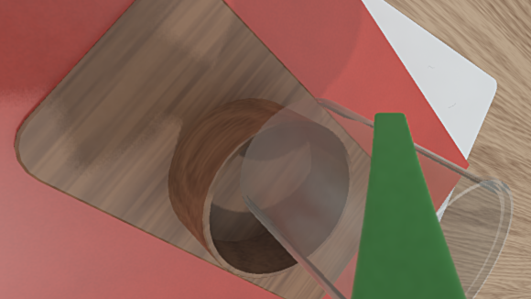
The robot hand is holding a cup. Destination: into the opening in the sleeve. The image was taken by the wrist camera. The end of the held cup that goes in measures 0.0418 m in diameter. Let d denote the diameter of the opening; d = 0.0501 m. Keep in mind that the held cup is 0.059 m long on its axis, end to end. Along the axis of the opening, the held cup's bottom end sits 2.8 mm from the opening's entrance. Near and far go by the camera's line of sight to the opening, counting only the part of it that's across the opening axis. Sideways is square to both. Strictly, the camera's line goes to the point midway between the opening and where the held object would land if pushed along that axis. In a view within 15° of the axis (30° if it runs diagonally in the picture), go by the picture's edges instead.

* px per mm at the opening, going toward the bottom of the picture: 3.2
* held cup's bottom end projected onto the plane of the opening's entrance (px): (297, 159)

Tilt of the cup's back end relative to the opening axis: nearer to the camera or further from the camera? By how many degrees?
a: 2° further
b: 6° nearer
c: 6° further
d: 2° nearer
c

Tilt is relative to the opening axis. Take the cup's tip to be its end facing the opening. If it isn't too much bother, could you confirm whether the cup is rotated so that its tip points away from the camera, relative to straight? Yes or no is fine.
No
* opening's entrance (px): (286, 202)

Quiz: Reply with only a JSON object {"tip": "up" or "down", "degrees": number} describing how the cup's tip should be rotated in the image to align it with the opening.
{"tip": "down", "degrees": 4}
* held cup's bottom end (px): (302, 162)
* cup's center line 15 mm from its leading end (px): (333, 185)
